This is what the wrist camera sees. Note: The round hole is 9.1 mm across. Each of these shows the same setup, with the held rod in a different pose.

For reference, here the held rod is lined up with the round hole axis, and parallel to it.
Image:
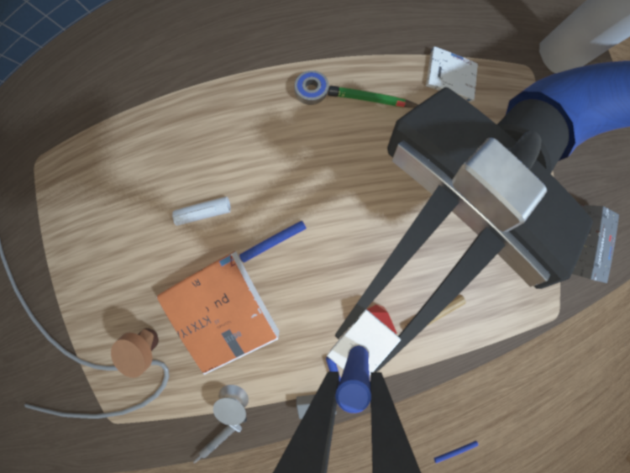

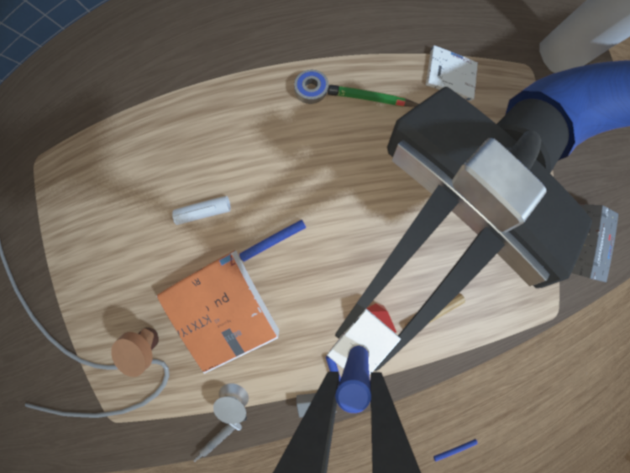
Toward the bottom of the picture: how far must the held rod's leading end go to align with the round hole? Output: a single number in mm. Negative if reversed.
0
